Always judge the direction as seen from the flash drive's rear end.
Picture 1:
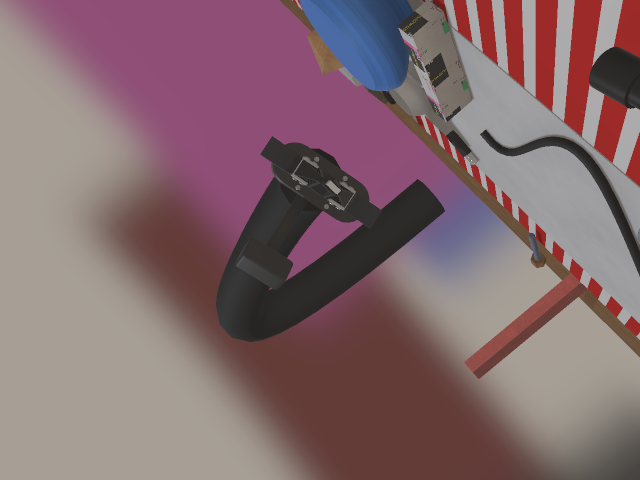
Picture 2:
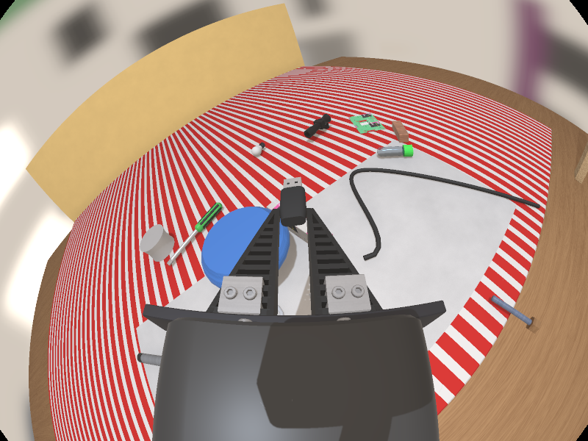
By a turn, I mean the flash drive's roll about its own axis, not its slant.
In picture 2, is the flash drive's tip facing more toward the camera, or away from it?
Away
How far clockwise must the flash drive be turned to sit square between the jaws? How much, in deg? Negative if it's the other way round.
10
